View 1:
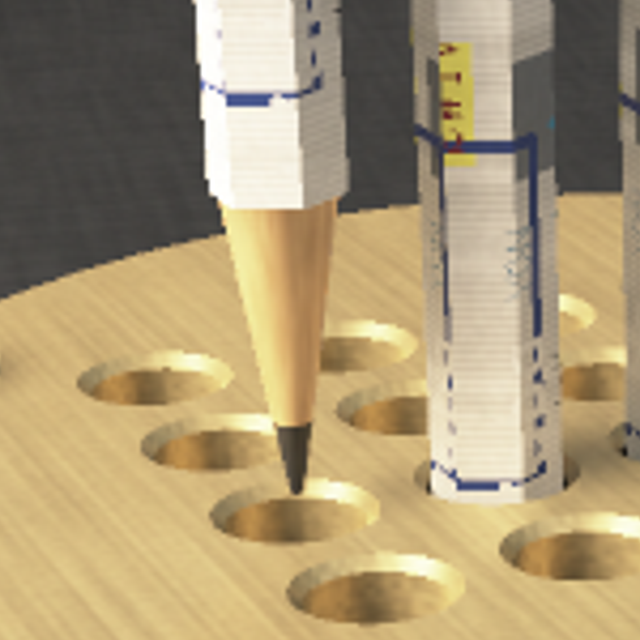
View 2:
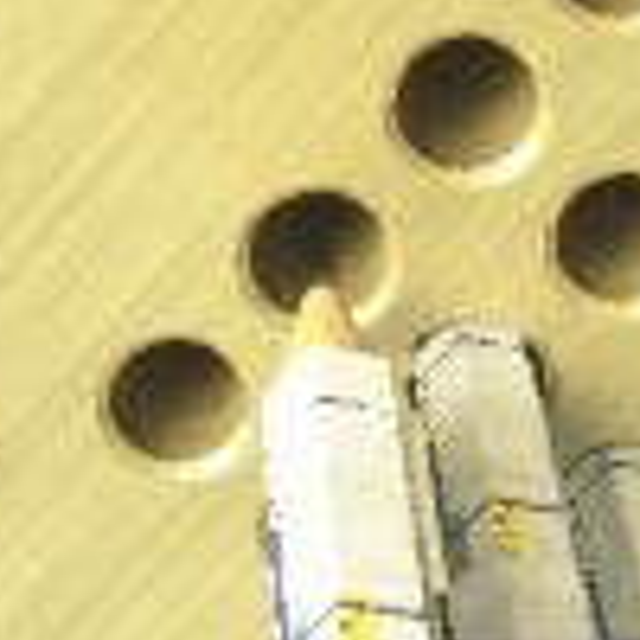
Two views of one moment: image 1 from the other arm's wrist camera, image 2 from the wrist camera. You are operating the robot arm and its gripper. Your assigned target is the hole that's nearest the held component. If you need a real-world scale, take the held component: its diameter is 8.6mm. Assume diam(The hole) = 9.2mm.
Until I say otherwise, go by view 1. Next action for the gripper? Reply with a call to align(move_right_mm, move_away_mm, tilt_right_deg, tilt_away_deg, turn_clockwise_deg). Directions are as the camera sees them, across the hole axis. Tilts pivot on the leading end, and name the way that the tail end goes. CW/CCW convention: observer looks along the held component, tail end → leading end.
align(-0.2, 0.1, 0, 0, 0)
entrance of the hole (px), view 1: (295, 511)
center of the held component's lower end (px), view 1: (297, 492)
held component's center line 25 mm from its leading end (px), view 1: (272, 98)
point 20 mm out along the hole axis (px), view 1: (275, 202)
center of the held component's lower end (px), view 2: (320, 273)
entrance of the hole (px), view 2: (319, 261)
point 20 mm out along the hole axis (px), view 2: (333, 400)
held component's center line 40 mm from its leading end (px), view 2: (355, 591)
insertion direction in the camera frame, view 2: [0.00, -0.59, 0.81]
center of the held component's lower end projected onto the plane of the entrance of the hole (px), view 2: (319, 265)
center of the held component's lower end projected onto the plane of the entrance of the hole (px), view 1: (298, 511)

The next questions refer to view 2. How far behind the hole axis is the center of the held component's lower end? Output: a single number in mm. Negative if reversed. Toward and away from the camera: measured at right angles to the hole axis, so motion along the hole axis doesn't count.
0.3
